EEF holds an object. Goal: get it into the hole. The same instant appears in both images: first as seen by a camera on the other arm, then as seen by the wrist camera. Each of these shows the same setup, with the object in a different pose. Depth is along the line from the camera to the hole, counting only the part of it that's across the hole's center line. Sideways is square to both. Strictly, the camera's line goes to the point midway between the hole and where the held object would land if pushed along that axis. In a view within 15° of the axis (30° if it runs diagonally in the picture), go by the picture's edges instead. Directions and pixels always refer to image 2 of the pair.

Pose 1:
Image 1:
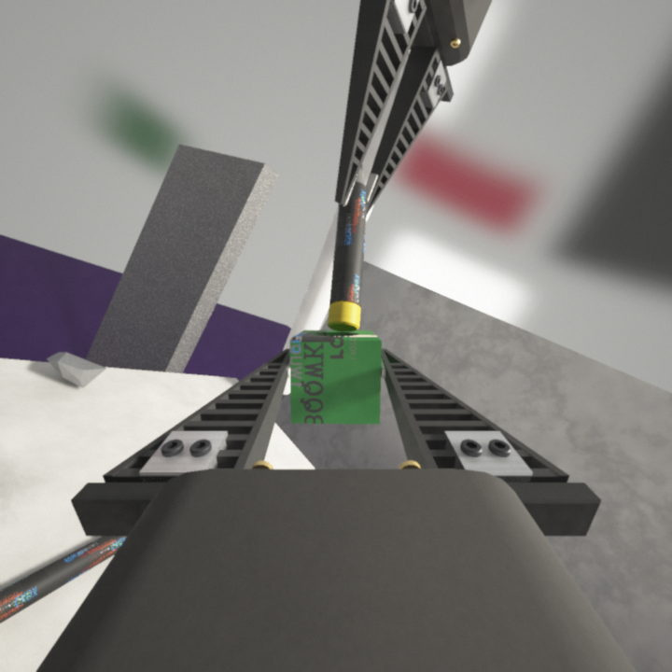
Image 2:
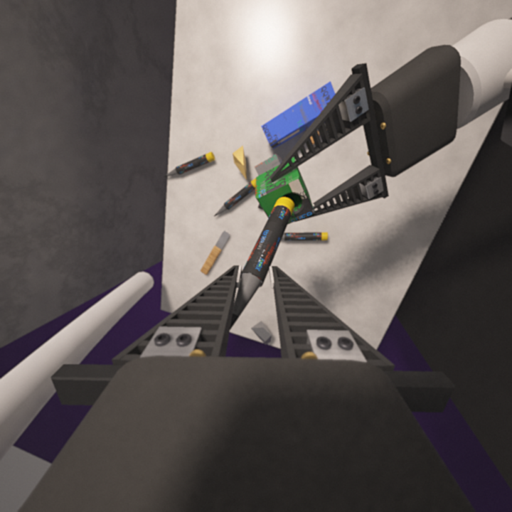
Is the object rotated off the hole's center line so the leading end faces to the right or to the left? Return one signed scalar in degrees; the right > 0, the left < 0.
21

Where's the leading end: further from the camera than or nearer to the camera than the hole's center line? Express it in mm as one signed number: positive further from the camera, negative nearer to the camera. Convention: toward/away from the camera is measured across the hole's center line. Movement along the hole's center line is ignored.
-2.3

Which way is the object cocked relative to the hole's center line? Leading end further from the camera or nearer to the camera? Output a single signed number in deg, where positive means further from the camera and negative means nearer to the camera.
-1

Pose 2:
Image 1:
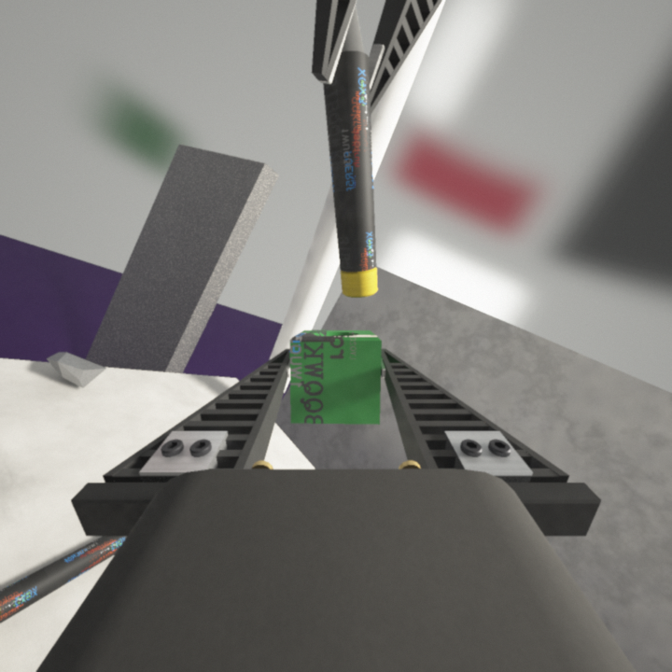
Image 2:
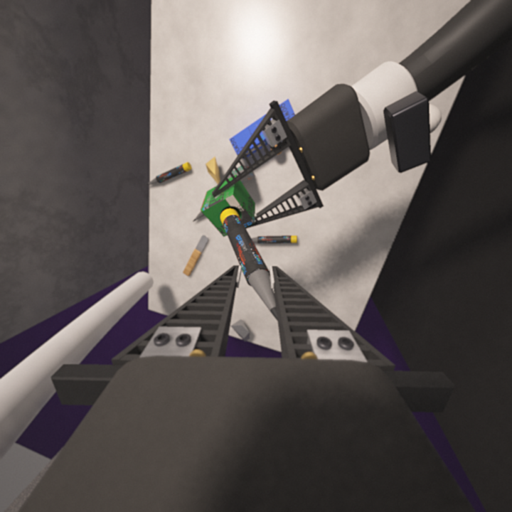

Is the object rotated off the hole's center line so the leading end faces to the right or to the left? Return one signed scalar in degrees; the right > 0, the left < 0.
-18

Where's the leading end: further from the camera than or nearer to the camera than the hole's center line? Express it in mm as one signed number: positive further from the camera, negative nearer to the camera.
-13.8

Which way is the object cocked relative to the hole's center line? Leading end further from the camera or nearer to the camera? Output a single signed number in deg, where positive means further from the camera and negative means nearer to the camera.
9

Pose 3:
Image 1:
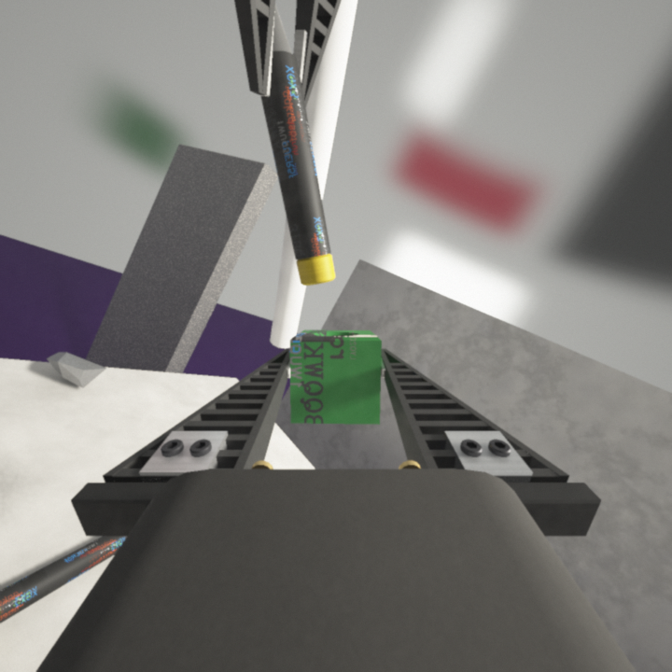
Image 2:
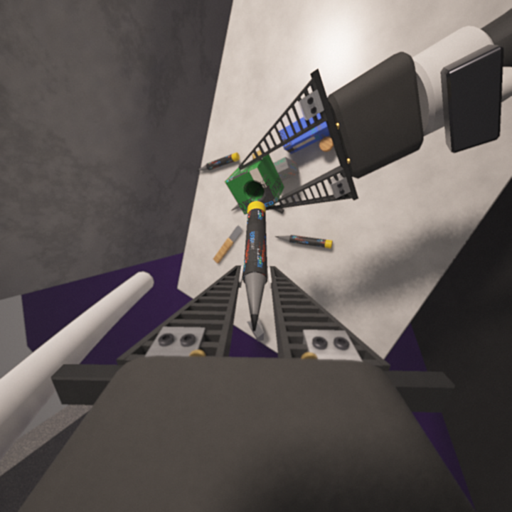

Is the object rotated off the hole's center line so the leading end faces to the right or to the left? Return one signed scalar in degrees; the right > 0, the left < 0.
-15

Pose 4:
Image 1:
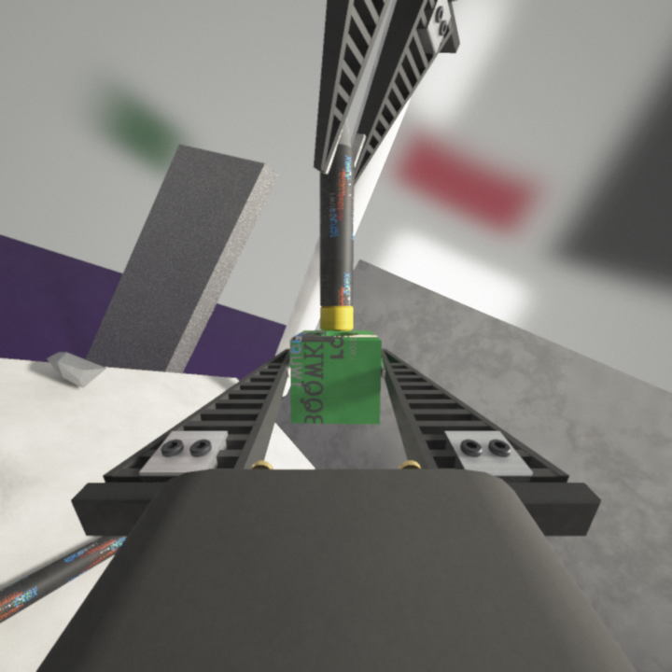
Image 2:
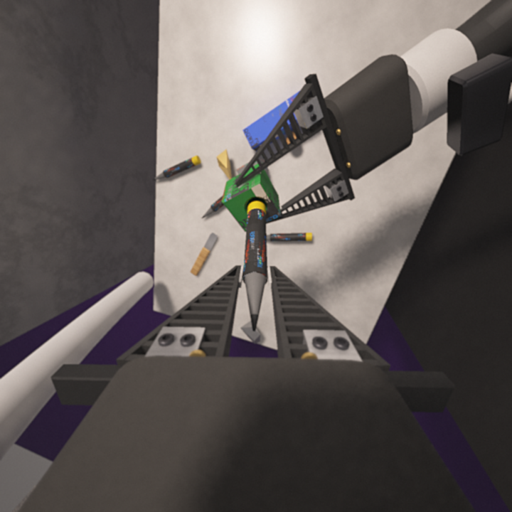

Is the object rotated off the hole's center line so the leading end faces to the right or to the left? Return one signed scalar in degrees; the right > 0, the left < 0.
0

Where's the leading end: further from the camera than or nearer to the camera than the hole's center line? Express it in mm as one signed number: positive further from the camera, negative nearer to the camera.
0.0

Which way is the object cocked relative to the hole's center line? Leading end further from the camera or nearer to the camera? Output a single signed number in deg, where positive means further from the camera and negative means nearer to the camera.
0
